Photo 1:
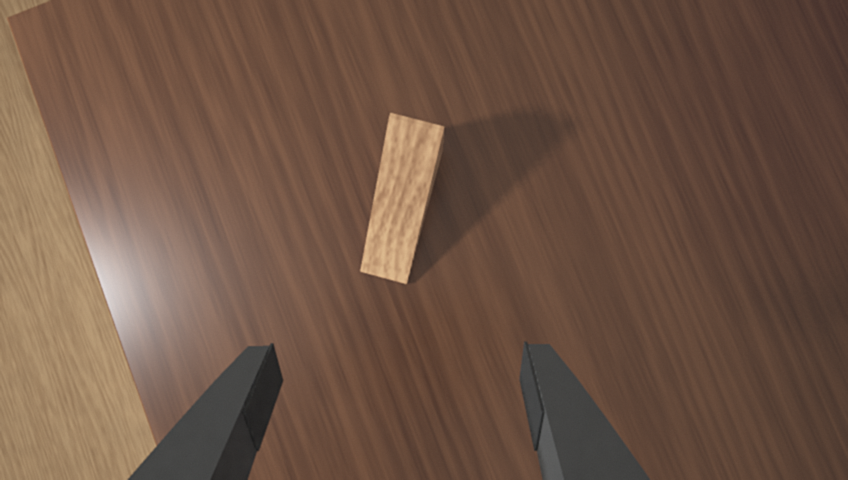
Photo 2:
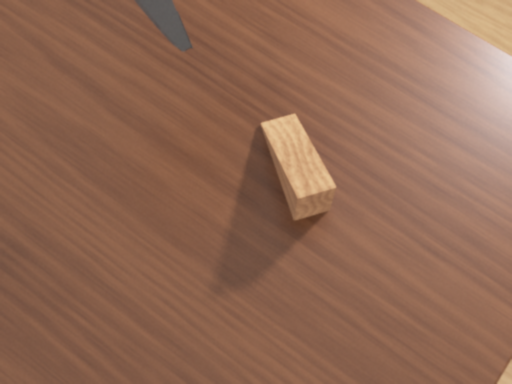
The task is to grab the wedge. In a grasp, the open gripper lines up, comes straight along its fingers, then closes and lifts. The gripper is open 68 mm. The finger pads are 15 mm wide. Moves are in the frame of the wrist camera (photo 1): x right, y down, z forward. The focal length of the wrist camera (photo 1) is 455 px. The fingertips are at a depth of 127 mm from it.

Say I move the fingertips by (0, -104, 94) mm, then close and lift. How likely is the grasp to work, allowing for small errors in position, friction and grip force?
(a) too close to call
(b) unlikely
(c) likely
a

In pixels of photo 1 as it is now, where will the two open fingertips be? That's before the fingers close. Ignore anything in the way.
(339, 97) and (478, 94)

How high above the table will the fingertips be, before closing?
25 mm

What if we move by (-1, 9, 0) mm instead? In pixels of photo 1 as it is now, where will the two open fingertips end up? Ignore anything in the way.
(276, 393) and (518, 392)
